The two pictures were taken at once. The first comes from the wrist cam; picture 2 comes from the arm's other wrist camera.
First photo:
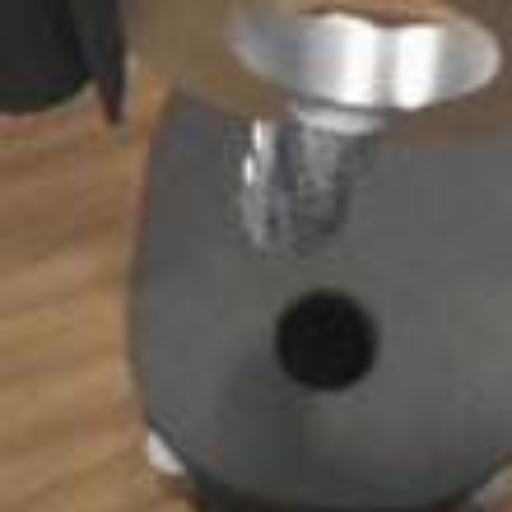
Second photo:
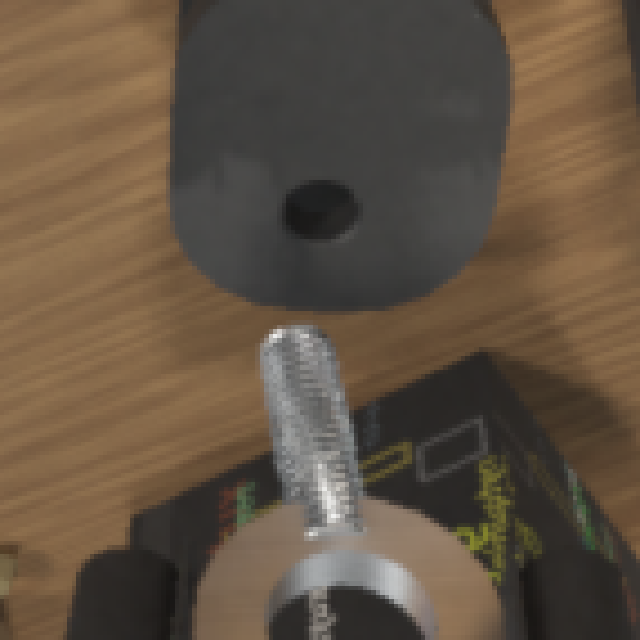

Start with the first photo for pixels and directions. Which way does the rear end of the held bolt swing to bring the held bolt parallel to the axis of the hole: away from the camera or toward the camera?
Away
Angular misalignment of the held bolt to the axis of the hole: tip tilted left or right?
Left
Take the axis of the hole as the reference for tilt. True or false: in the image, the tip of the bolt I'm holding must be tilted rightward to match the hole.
True
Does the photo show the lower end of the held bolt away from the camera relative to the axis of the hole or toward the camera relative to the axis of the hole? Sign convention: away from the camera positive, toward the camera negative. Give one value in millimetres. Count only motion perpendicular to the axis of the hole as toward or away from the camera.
2
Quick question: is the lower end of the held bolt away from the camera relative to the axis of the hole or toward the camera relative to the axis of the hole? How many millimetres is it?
Away, 2 mm
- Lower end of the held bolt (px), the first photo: [291, 208]
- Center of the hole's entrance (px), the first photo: [327, 340]
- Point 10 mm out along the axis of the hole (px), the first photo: [331, 304]
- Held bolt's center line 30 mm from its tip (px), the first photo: [351, 47]
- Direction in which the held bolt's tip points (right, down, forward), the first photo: [-0.16, 0.22, 0.96]
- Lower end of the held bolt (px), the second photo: [296, 349]
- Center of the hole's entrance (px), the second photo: [321, 214]
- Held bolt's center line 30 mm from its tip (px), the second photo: [339, 589]
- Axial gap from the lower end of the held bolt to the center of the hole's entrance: 26 mm
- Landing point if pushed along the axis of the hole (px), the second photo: [291, 201]
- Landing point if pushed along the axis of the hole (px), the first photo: [288, 318]
